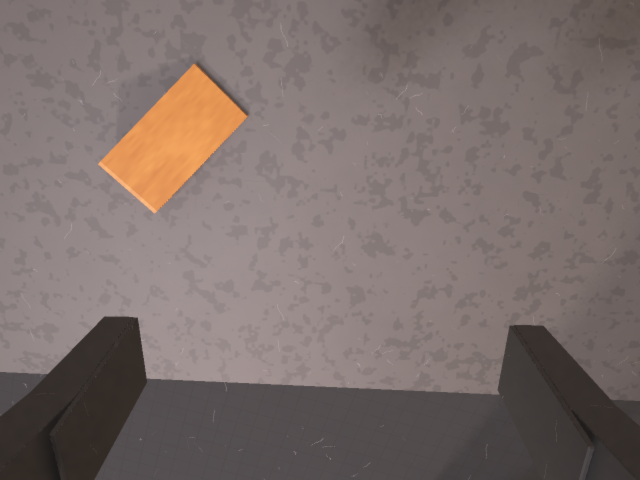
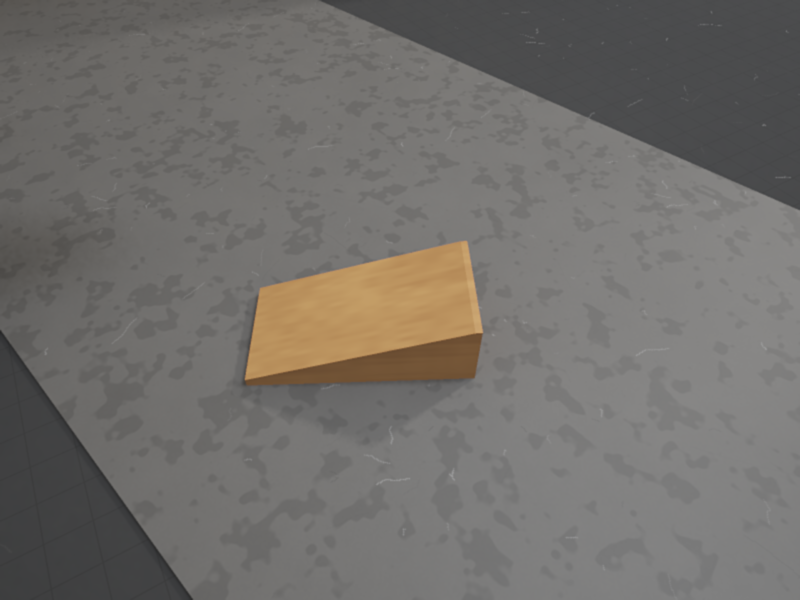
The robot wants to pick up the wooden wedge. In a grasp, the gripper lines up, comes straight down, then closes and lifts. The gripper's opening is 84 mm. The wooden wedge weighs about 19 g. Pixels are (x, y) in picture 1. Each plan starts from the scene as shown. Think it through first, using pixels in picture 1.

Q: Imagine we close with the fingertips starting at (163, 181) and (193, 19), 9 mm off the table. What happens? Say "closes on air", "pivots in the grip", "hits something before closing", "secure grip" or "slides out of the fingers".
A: Way in: a finger hits the wooden wedge at (137, 193).
Answer: hits something before closing

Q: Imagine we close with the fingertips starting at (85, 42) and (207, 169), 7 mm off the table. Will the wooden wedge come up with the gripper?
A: Way in: clear.
The fingers overlap it by 8 mm from their tips.
Width at the pads: 37 mm
Once gripped, the pads press on it head-on.
Weight: about 19 g
Center of mass: (166, 149), 9 mm horizontally from the middle of where it's gripped
The pads can hold that.
Answer: Yes
